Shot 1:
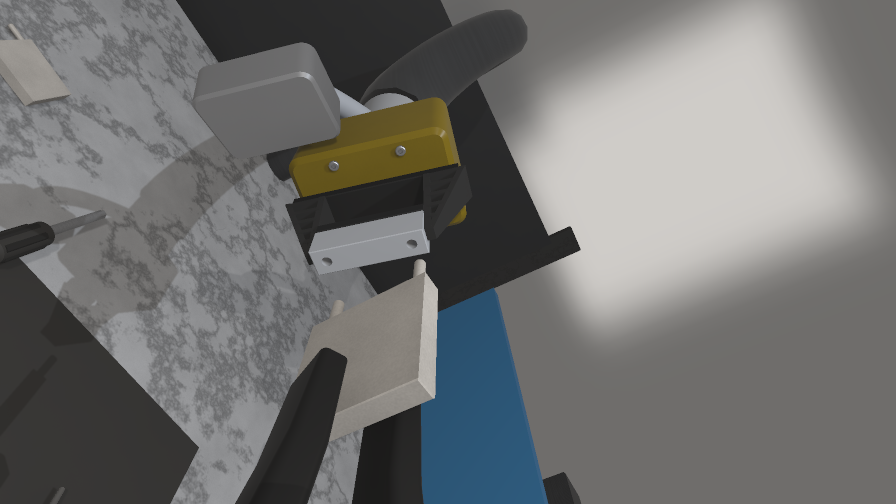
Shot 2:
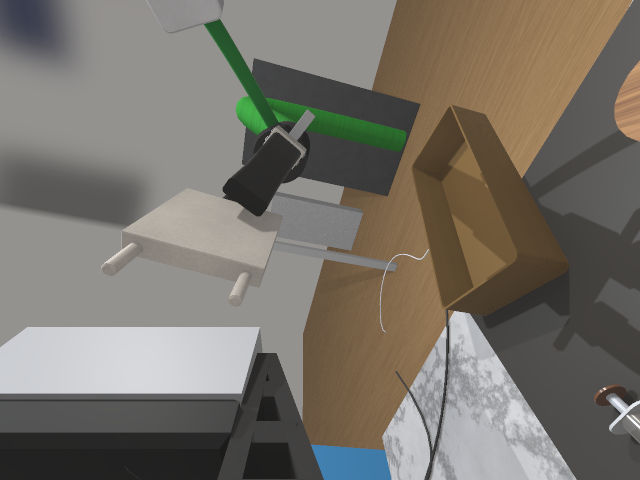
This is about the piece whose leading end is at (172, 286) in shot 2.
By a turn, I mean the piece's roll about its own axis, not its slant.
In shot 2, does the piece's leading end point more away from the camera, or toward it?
Toward
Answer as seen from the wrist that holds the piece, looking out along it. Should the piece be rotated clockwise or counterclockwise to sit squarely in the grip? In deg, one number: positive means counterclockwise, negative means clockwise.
+23
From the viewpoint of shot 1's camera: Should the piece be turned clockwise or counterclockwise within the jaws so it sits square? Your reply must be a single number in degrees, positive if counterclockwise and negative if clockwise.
+23
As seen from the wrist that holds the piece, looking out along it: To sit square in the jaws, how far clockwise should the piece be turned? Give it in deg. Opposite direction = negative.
-23
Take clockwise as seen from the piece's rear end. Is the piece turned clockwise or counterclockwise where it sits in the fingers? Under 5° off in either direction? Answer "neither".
Clockwise
